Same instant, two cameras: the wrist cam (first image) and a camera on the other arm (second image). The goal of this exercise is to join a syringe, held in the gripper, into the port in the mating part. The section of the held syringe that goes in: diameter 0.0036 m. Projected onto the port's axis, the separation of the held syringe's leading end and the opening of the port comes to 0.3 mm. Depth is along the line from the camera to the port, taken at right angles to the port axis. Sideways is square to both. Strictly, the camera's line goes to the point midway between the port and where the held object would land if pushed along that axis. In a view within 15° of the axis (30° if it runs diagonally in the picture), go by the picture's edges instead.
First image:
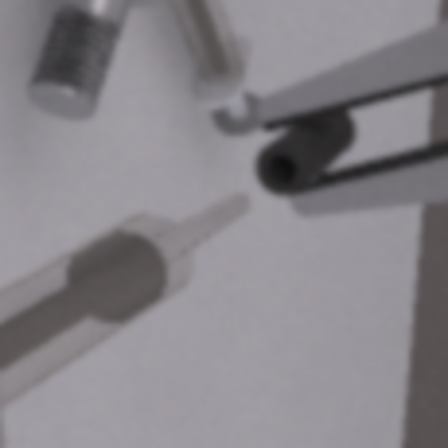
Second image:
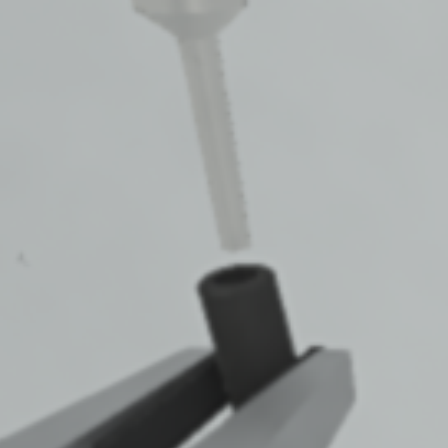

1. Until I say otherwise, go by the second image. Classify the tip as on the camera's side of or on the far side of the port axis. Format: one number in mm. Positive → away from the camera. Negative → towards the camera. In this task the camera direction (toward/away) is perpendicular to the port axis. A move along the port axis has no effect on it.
7.2

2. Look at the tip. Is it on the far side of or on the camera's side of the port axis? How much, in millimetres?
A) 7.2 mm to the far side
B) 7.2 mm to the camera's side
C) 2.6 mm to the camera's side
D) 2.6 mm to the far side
A

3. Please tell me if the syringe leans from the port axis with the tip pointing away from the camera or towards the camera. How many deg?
towards, 4.4°

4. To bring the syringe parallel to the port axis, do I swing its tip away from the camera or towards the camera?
away

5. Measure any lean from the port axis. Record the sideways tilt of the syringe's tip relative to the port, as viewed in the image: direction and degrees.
Left, 4.1°

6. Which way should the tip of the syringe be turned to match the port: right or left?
Right
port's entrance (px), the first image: (281, 170)
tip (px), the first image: (240, 202)
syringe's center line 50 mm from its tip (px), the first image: (43, 321)
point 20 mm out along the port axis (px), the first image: (234, 208)
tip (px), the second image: (236, 247)
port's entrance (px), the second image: (235, 276)
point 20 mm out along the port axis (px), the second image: (182, 84)
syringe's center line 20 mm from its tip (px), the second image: (201, 55)
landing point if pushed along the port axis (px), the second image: (237, 249)
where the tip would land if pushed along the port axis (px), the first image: (240, 202)

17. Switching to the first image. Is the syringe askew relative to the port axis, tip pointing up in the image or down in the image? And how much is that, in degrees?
up, 0.1°

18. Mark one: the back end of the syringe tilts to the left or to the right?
left

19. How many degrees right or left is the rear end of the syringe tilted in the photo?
6.1° left.
